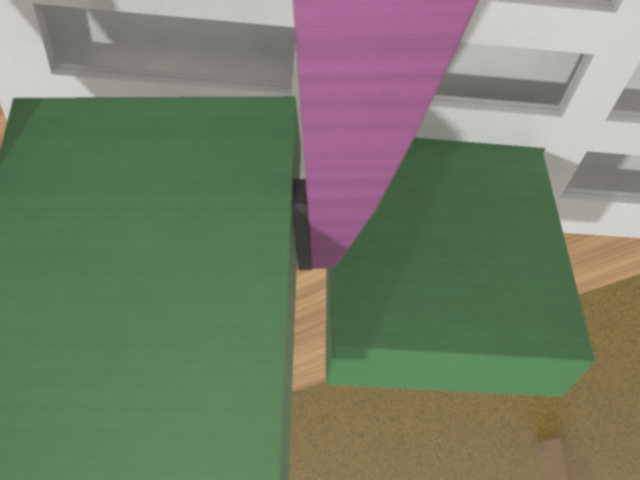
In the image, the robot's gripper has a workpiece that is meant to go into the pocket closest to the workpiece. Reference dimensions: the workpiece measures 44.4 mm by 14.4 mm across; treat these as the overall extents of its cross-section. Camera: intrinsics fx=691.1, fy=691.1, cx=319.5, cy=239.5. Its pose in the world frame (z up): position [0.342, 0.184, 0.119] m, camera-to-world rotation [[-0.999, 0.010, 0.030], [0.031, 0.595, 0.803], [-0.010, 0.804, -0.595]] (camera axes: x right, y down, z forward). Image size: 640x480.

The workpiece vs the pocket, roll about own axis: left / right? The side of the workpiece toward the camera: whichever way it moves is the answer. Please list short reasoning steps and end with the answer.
Across its leading end, its midline runs from [32, 122] to [298, 121]
Matched to the pocket, that would run from [26, 111] to [298, 131]
So it's rolled about 8° left
Answer: left
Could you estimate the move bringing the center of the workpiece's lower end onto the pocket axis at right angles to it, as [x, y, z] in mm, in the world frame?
[2.1, 1.2, 0.0]
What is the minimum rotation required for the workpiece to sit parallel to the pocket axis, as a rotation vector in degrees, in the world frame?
[12, -1, 0]
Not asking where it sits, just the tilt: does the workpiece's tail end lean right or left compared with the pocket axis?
right
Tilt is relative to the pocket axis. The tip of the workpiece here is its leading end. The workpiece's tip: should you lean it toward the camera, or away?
away
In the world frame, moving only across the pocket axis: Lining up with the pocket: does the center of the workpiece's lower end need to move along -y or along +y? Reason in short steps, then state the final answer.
Move right ≈ -1.5 mm, along [-0.94, 0.35, 0.00]
Move to the far side ≈ 1.8 mm, along [0.35, 0.94, 0.00]
y: -1.5 × 0.35 + 1.8 × 0.94 = 1.2 mm
Answer: +y
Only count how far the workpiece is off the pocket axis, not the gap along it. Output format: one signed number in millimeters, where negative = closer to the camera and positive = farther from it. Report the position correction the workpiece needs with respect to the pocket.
1.8
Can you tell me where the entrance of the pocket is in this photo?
[170, 51]
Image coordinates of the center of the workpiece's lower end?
[164, 121]
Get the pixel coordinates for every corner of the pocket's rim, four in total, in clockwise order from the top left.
[32, 3], [297, 27], [291, 94], [51, 74]
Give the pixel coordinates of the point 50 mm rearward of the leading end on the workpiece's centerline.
[122, 432]
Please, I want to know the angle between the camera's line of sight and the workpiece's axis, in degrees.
57°
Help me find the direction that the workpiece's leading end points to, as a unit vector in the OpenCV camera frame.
[0.02, -0.91, 0.41]
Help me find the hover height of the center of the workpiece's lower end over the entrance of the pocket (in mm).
19.5 mm
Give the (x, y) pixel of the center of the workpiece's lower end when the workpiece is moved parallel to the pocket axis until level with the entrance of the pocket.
[179, 46]
